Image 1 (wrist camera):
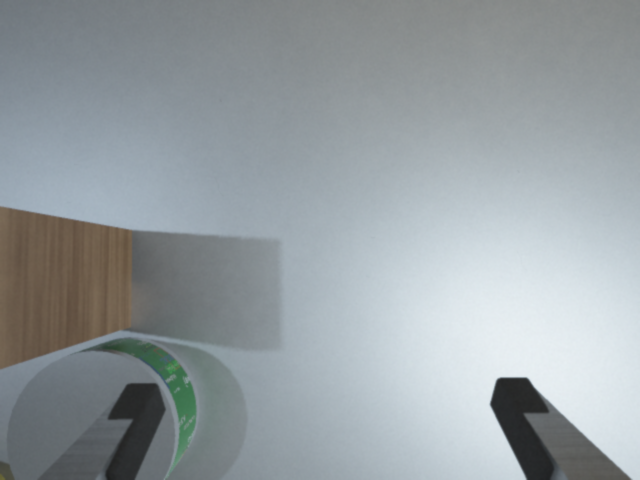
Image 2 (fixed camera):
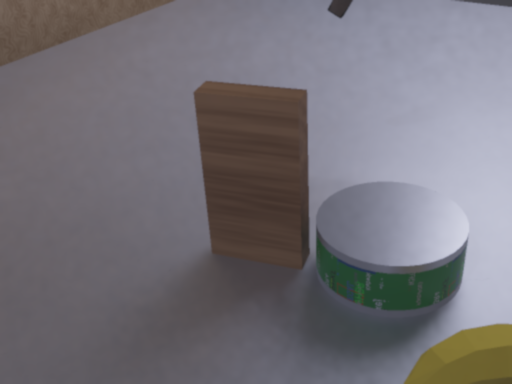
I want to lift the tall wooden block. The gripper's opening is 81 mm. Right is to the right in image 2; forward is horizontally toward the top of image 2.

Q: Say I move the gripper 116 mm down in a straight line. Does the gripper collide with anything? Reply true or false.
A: false
